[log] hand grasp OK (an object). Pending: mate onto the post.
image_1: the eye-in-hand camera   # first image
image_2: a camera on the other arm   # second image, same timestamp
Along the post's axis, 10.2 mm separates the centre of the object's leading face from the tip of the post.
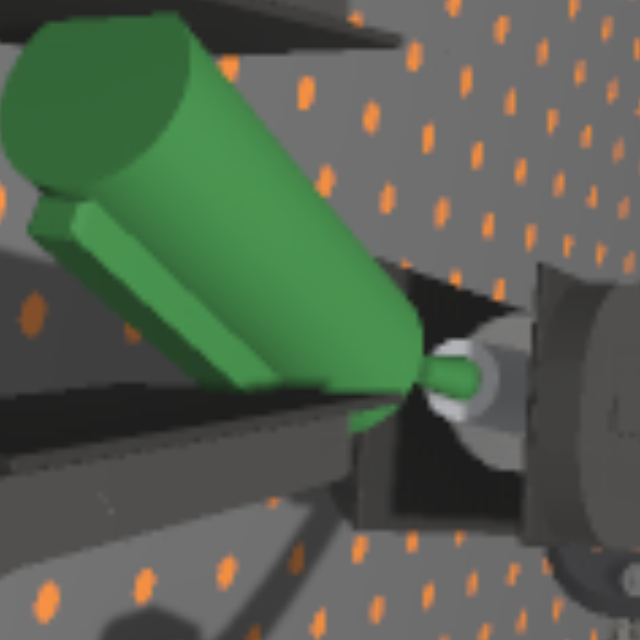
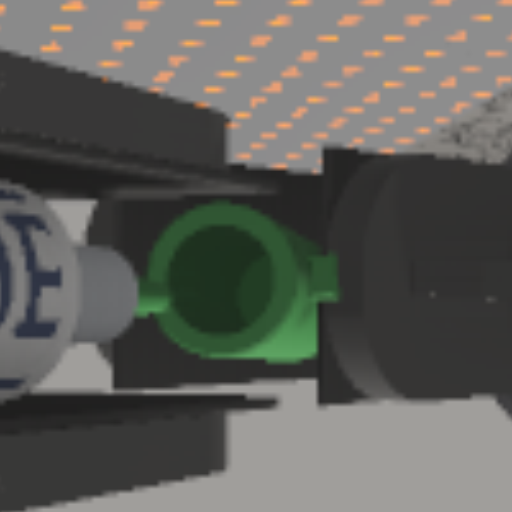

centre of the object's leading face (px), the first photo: x=345, y=356
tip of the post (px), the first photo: x=419, y=369
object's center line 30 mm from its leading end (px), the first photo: x=161, y=162
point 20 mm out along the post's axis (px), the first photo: x=302, y=341
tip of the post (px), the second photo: x=157, y=296
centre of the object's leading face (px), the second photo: x=220, y=280
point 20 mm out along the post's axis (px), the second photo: x=271, y=300
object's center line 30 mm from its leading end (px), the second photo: x=277, y=295
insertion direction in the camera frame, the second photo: [-0.24, 0.00, -0.97]
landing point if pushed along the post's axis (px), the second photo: x=158, y=276
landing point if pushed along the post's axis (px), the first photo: x=401, y=369
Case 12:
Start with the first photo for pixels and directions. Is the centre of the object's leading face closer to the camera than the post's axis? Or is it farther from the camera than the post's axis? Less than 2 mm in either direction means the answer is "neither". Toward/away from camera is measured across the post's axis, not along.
neither
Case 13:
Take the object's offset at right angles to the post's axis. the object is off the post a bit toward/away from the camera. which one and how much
away, 1.5 mm
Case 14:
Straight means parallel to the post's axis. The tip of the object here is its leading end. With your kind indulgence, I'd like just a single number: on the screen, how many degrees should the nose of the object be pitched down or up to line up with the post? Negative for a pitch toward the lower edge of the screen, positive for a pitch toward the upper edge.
+17°
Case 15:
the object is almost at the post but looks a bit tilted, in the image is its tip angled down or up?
its tip is angled down.
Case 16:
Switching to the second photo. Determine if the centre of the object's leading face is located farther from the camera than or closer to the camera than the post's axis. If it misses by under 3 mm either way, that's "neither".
neither
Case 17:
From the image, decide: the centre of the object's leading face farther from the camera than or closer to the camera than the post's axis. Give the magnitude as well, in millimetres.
0.0 mm
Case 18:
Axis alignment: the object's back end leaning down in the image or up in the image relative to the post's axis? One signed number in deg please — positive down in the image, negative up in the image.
2
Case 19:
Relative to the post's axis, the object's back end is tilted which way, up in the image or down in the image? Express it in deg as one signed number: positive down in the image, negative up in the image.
2
